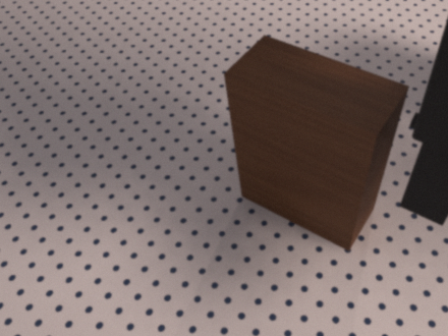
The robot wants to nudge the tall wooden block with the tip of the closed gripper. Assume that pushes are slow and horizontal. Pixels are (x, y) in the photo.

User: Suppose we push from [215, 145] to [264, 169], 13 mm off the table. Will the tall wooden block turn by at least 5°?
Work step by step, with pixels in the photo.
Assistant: In the photo, it goes mostly right.
The center of mass is at [310, 151]. Projected to the push's height, it's at [307, 187].
The push's line passes through the center of mass.
Pushing right, through the center of mass, slides it with almost no turn.
Answer: No
